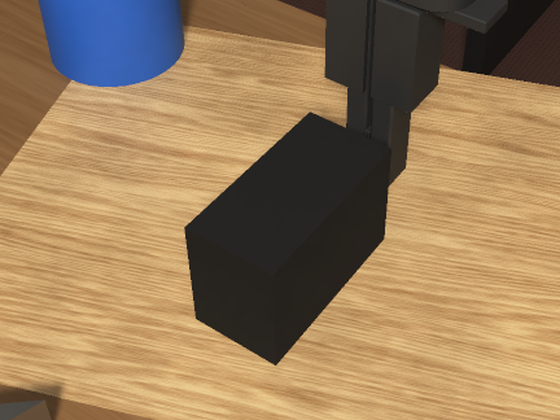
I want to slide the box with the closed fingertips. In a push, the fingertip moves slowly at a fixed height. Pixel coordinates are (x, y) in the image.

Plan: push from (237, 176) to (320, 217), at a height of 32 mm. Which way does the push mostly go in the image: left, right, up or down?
right

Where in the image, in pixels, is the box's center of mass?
(293, 233)

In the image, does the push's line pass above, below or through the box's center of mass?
Above it

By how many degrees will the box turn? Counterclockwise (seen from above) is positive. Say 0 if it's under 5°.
-31
